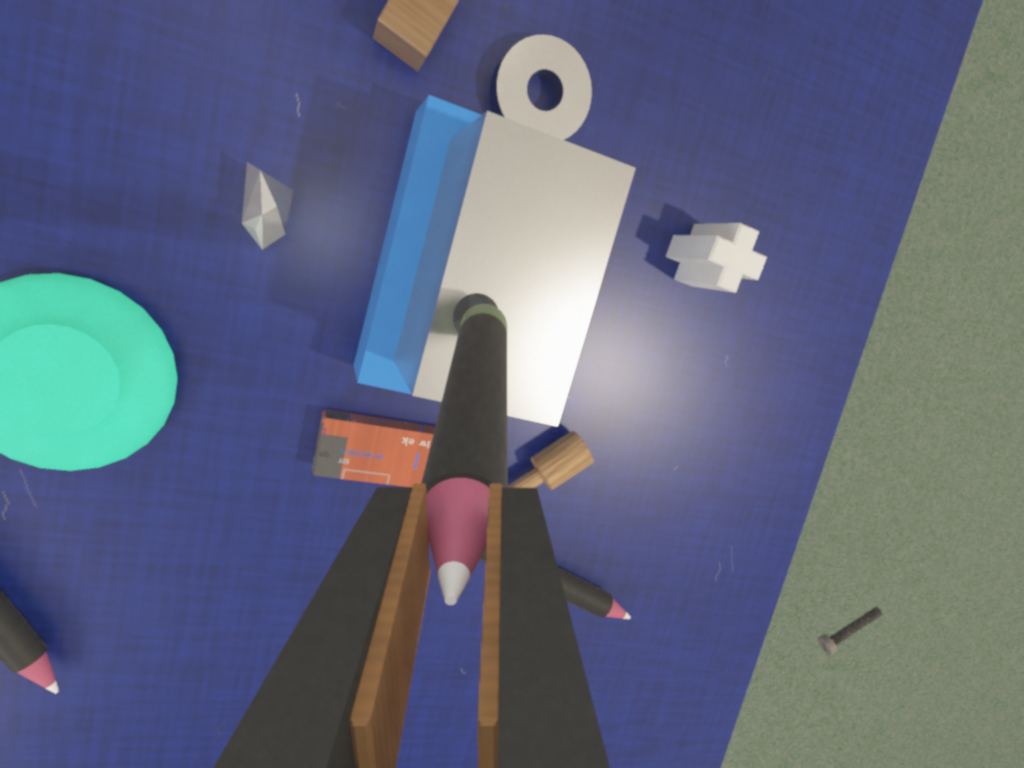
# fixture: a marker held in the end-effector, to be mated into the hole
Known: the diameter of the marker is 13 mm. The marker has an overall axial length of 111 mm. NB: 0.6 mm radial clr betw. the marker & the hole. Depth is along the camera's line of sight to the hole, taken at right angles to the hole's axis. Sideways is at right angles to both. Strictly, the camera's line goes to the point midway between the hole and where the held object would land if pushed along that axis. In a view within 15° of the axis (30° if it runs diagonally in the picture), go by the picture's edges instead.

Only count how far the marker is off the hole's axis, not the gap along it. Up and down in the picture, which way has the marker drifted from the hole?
Down

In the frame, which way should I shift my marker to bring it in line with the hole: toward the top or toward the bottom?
top

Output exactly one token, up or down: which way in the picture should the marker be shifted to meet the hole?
up

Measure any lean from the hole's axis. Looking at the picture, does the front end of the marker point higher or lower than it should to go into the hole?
higher

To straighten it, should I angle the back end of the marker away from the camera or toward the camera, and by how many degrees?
Away from the camera, 10 degrees

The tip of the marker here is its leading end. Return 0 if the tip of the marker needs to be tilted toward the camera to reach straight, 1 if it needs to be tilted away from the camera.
0

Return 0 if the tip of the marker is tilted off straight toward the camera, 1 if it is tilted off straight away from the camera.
1
